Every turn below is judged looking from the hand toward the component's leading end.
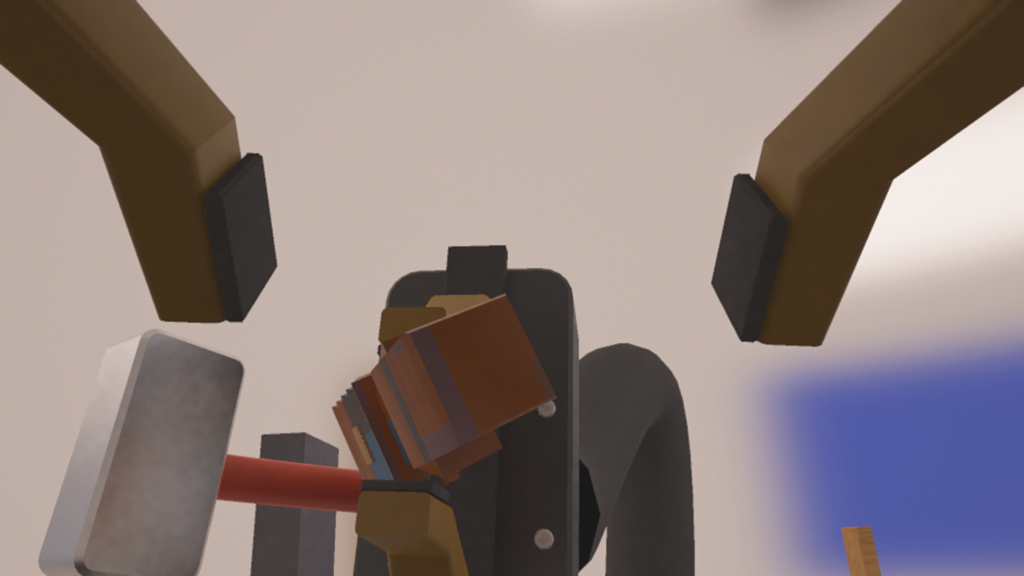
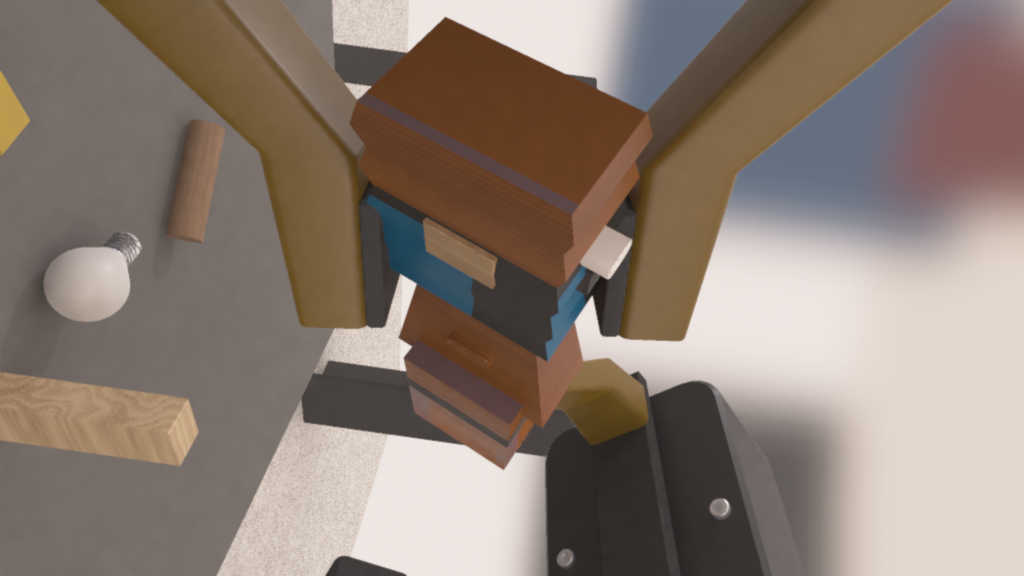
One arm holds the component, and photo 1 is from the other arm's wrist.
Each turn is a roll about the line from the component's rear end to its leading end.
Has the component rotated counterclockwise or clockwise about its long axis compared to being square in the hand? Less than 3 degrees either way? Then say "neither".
Clockwise
